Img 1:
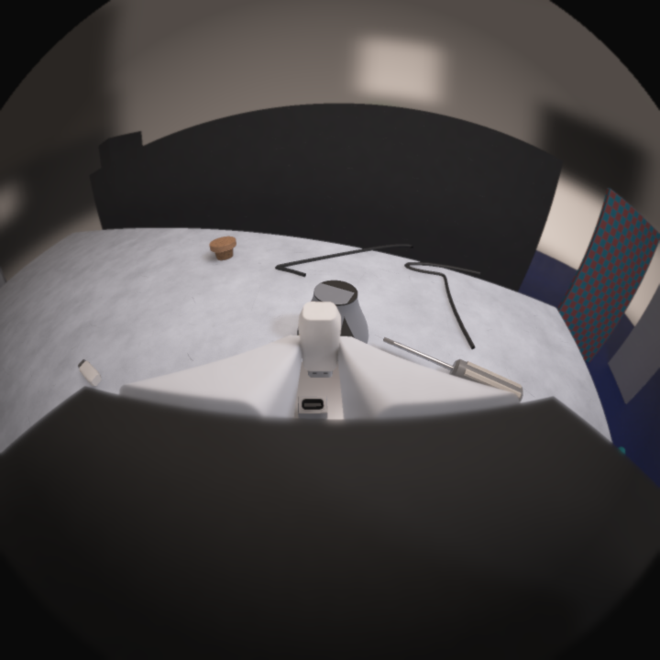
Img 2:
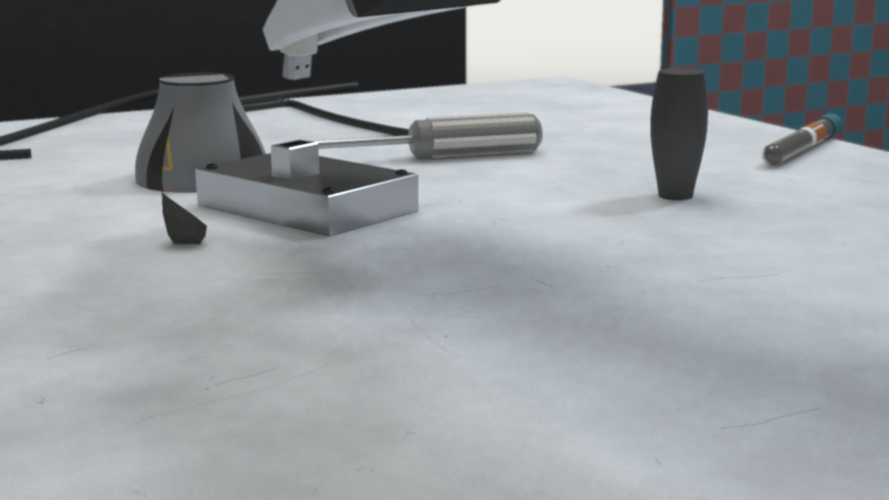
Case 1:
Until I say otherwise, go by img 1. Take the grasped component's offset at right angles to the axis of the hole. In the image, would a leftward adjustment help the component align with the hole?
Yes

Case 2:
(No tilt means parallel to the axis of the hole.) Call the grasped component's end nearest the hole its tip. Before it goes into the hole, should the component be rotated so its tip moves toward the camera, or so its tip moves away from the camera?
It should be rotated so its tip moves toward the camera.

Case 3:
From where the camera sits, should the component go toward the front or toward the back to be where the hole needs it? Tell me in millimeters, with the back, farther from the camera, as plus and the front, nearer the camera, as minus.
-1.8 mm
